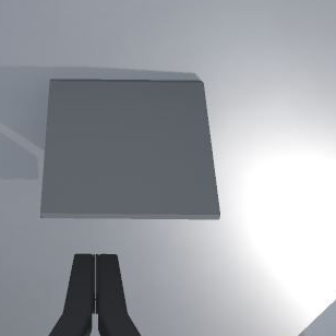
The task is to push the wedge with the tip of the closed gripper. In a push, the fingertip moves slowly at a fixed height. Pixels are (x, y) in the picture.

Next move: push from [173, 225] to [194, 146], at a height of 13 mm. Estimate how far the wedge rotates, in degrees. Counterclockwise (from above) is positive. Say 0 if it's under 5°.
29
